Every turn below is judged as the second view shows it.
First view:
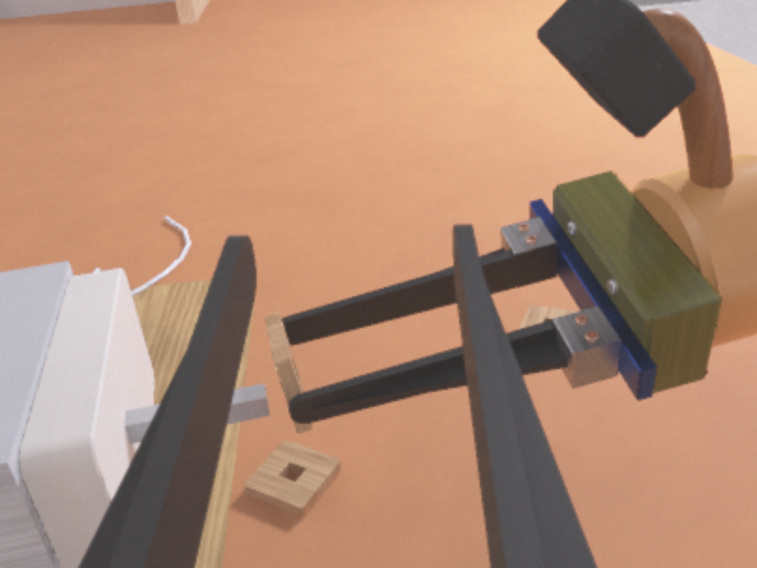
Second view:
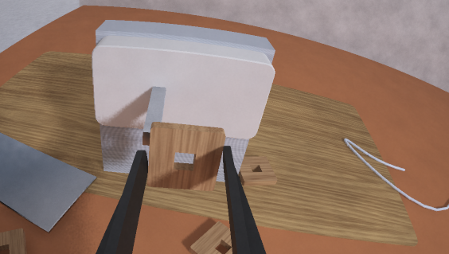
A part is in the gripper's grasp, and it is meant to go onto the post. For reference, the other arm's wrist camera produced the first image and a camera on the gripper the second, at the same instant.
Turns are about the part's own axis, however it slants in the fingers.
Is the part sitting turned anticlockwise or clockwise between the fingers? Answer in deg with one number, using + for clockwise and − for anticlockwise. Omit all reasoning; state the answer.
11.3
